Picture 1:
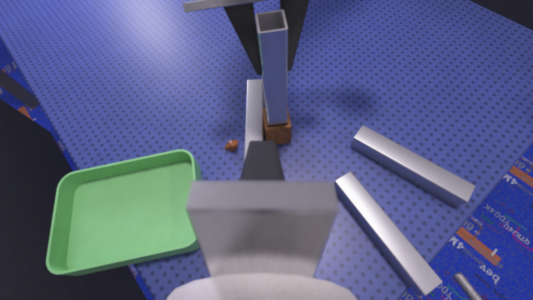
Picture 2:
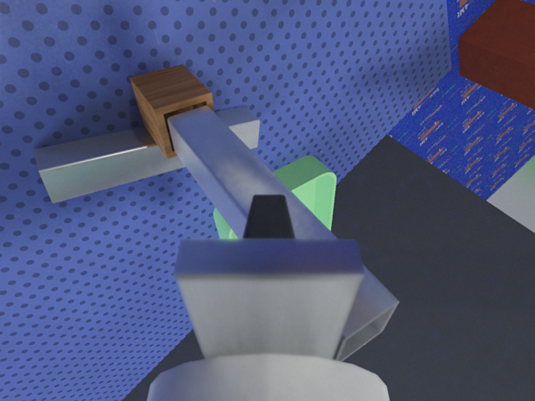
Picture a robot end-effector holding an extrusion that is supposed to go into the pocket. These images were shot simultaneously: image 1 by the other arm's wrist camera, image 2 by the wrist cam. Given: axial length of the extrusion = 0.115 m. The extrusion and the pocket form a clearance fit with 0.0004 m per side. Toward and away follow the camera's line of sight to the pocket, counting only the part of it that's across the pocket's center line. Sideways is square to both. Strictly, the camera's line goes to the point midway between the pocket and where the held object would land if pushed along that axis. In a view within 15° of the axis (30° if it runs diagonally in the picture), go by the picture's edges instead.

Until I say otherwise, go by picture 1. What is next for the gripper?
It's lined up and straight, so slide it straight in.
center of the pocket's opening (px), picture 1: [276, 117]
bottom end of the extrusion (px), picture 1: [276, 116]
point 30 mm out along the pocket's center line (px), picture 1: [275, 100]
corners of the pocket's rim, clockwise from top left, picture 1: [265, 110], [284, 108], [287, 124], [267, 127]
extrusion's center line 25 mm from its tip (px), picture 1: [275, 101]
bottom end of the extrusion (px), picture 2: [191, 129]
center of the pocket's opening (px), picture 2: [189, 126]
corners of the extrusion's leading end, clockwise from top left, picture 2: [166, 117], [208, 104], [213, 140], [175, 154]
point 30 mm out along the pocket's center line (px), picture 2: [217, 161]
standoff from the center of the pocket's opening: 3.0 mm
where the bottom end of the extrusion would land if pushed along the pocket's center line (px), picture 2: [189, 126]
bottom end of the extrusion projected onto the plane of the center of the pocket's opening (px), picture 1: [276, 117]
